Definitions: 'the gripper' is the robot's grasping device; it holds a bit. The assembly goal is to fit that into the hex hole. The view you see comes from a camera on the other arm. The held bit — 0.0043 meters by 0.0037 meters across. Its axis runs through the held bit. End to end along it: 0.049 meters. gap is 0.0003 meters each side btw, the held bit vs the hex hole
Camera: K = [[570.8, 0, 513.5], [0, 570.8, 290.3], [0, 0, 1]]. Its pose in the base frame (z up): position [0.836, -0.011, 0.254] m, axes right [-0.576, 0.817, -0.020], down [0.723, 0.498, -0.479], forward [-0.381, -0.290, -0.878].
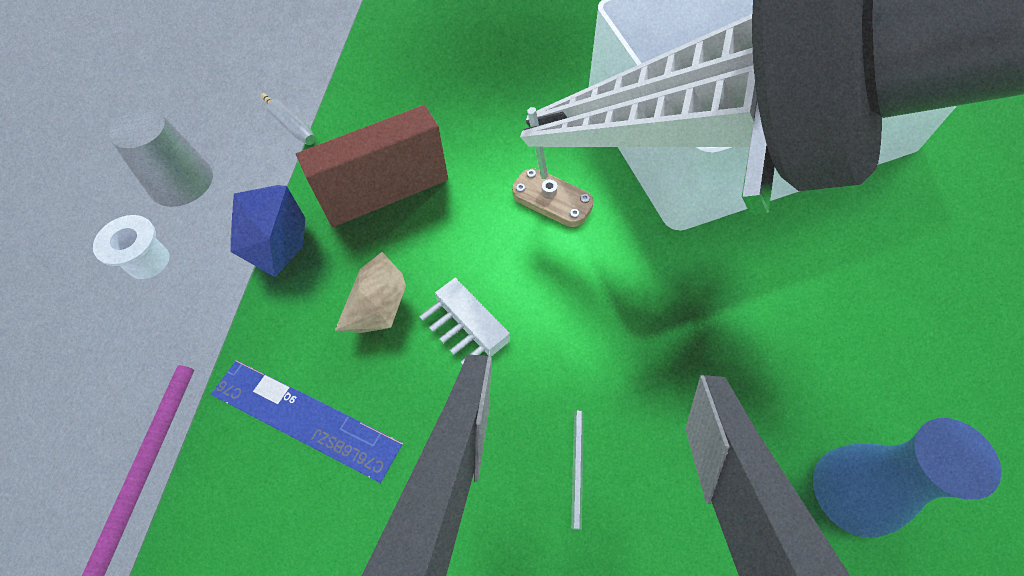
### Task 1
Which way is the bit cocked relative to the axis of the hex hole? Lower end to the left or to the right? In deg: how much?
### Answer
Right, 8 degrees
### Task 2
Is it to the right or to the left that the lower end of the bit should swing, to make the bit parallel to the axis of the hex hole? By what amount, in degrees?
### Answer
Left, 8 degrees
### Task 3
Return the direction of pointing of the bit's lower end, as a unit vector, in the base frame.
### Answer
[-0.13, 0.08, -0.99]
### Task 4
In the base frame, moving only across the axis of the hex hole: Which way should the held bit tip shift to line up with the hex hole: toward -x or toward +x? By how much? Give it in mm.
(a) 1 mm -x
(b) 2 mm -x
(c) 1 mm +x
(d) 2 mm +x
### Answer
b
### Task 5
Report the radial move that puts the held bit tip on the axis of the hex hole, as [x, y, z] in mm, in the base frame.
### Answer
[-2.1, 2.2, 0.0]
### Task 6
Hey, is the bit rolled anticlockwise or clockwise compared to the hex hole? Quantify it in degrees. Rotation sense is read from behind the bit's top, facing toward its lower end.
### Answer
Can't tell exactly from this view: probably between 2 degrees anticlockwise and 39 degrees anticlockwise. A closer look or another angle would help.
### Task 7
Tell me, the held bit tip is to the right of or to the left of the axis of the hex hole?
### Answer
Left
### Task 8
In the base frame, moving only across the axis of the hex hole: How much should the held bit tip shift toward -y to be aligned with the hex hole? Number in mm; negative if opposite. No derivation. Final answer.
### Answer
-2
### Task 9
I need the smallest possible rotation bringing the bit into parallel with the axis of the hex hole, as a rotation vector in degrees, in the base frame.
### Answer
[-5, -7, 0]
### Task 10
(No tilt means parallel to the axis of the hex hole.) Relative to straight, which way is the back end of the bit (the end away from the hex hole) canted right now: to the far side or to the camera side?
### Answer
Camera side
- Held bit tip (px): (544, 176)
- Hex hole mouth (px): (549, 185)
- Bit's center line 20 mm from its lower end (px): (539, 152)
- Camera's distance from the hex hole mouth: 31.3 cm
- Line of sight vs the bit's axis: 37 degrees
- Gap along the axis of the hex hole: 8 mm
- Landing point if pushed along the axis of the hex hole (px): (544, 186)
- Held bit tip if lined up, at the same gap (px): (550, 175)
